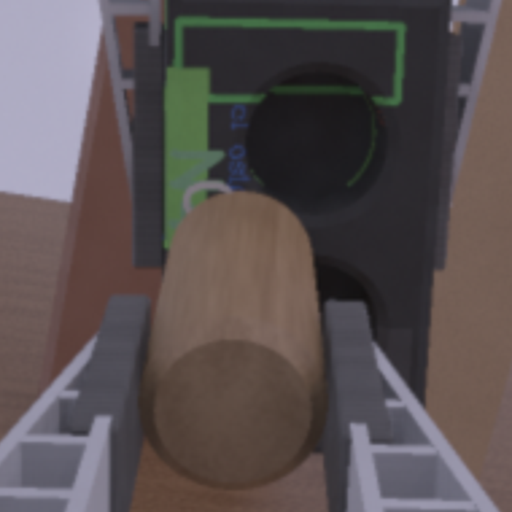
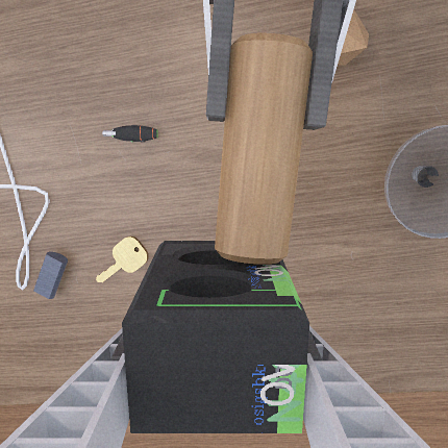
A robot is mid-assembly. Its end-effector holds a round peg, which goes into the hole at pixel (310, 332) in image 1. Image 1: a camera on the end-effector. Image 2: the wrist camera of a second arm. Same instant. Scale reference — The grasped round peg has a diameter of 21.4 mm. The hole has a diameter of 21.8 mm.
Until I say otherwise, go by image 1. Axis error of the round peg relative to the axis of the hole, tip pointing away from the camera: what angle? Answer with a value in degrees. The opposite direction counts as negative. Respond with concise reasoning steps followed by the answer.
Tip at [240, 256]
50 mm back along its center line: [234, 386]
If it were straight, that would be at [271, 358]
The difference has a component of 14.8 px farther from the camera
At about 8.2 px/mm, that's 14.8 / 8.2 = 1.8 mm
Its back end leans asin(1.8 / 50) = 2° that way, so its tip points closer to the camera
Answer: -2
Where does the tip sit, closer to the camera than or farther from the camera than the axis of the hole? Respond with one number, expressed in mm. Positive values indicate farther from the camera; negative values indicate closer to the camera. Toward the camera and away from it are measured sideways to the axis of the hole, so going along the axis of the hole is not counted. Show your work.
Image 1: tip at [240, 256], hole at [310, 332]
Image 2: tip at [250, 257], hole at [212, 254]
Let g be the gap along the axis, d the offset away from image 1's camera, and s the offset to the right in image 1
s ≈ -6.1 mm
In image 1 it looks -14.7 mm out along the axis: 0.31 g + 0.95 d + 0.04 s = -14.7
In image 2 it looks -1.1 mm out along the axis: 0.97 g + 0.24 d - 0.09 s = -1.1
Solving: g = 2.2 mm, d = -15.9 mm
Answer: -15.9
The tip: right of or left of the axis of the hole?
left
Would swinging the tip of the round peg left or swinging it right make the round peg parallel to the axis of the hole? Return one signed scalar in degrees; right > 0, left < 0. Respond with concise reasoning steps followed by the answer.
Tip at [240, 256]
50 mm back along its center line: [234, 386]
If it were straight, that would be at [271, 358]
The difference has a component of 44.9 px left
At about 8.66 px/mm, that's 44.9 / 8.66 = 5.2 mm
Its back end leans asin(5.2 / 50) = 6° that way, so its tip points right
Answer: -6
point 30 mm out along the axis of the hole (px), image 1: [337, 397]
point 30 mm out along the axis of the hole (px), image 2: [211, 155]
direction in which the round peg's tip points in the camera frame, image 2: [-0.08, 0.95, 0.30]
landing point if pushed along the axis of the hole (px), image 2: [250, 264]
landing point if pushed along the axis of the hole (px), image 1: [239, 253]
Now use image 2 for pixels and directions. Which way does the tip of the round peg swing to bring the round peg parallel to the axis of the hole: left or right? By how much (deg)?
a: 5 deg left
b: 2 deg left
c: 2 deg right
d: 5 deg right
d
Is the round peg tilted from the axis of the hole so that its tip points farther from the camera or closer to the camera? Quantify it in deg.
4 deg closer
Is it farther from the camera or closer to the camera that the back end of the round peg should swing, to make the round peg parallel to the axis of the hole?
closer
